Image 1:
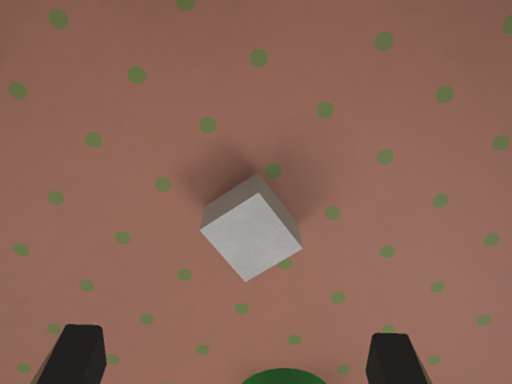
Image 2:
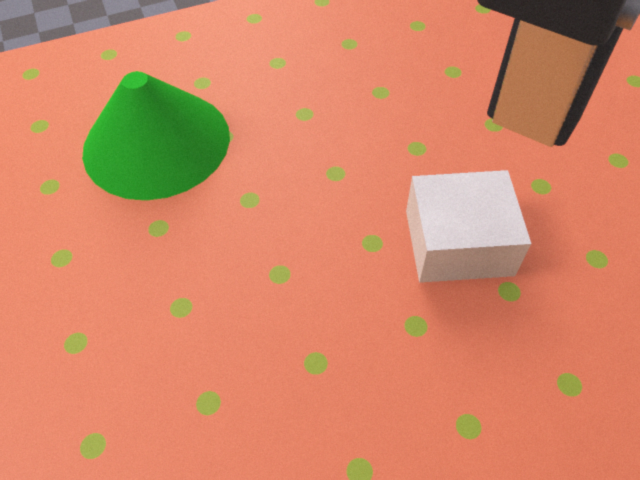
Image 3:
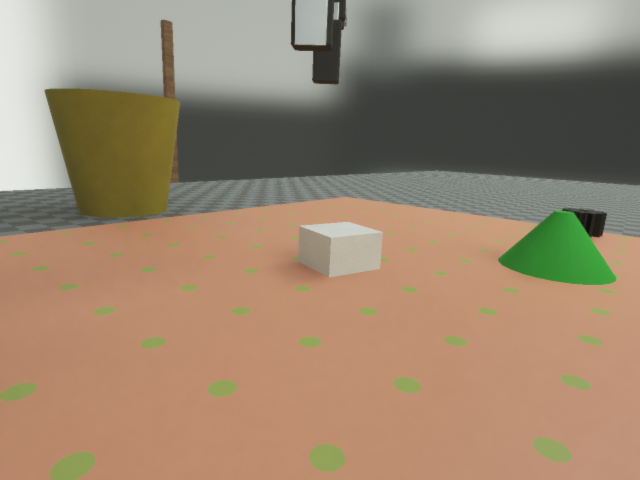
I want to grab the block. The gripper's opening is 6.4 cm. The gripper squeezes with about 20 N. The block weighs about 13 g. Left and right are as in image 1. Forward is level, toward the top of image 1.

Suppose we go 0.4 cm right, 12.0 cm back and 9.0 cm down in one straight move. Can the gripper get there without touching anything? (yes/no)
no
